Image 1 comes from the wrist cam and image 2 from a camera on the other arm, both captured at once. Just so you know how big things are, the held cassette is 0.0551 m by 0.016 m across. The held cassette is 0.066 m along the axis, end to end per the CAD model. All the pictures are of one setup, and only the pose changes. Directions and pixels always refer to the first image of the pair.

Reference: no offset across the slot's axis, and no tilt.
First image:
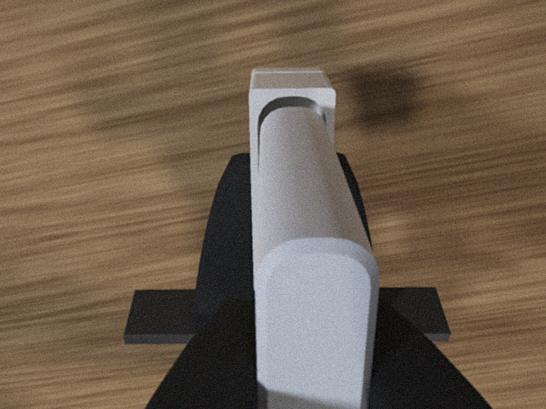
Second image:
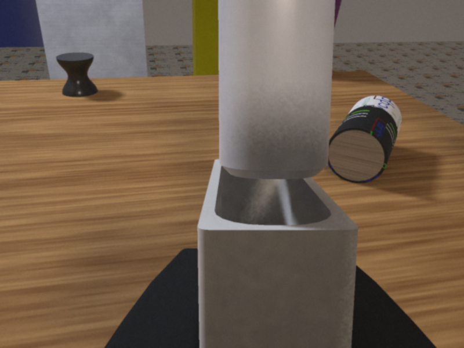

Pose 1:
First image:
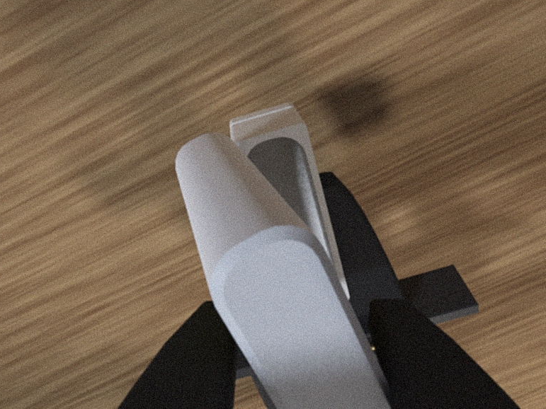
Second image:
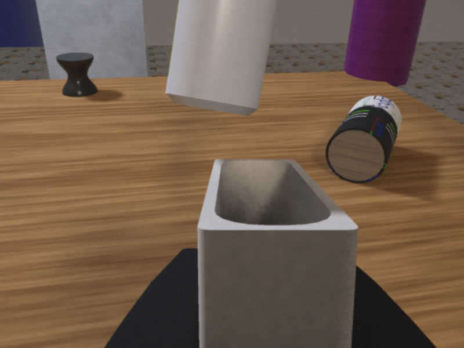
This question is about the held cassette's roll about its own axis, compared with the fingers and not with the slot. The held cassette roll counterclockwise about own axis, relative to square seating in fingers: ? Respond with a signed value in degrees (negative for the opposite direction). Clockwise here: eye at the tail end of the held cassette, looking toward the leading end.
+24

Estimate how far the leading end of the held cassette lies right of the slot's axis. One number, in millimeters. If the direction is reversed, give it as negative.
-13.9

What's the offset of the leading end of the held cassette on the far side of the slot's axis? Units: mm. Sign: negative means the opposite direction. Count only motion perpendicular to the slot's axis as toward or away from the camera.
-10.3

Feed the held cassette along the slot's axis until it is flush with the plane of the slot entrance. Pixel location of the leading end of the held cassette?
x=241, y=206

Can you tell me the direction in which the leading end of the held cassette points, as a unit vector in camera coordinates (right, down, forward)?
[-0.23, -0.30, 0.92]

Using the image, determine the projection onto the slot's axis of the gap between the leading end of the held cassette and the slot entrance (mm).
14.7

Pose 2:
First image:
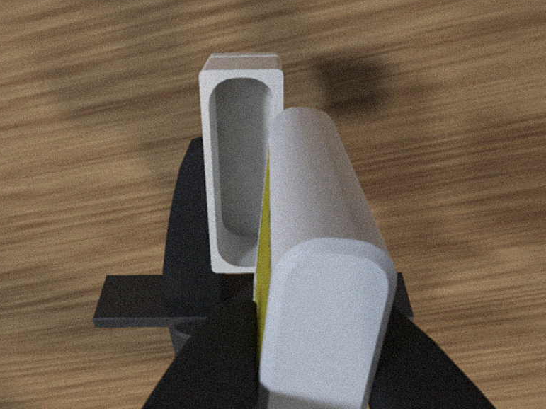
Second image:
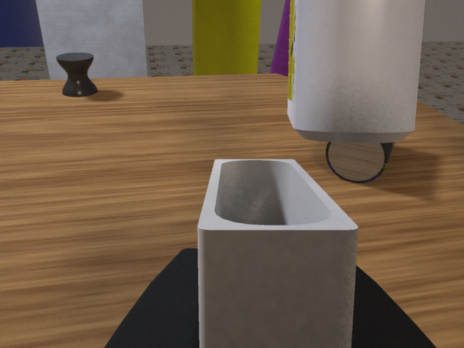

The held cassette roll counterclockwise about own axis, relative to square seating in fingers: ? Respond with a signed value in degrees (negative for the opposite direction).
-6

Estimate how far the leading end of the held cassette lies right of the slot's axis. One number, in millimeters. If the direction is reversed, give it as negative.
+12.7

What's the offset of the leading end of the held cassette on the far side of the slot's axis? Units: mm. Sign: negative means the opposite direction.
+3.6

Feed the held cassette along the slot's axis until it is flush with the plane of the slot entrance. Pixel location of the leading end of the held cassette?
x=290, y=191

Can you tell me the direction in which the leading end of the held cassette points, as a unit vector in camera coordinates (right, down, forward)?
[0.01, -0.42, 0.91]

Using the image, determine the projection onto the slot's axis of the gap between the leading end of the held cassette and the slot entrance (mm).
11.3

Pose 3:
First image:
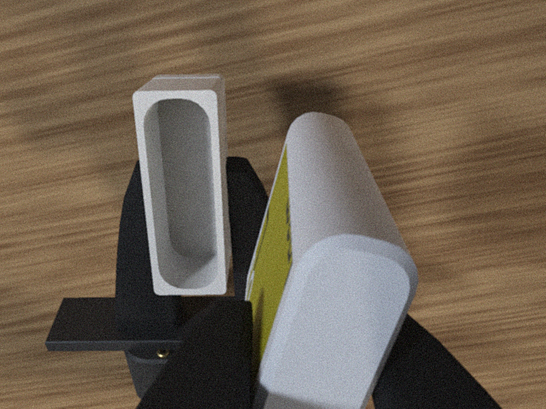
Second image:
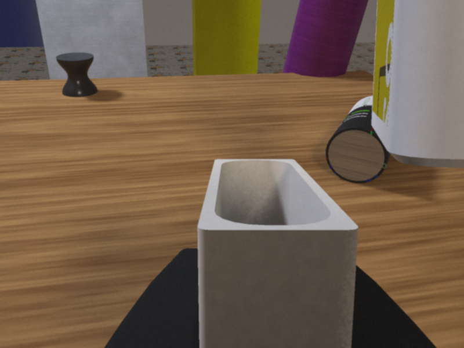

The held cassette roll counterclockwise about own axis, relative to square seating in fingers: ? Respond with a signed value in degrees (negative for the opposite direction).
-15

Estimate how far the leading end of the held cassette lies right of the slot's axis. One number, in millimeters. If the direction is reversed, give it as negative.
+30.5

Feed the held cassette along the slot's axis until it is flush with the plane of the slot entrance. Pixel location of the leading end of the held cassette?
x=294, y=201

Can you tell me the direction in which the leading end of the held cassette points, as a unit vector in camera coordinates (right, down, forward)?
[0.03, -0.39, 0.92]

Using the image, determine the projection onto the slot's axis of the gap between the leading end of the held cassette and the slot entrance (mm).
8.1
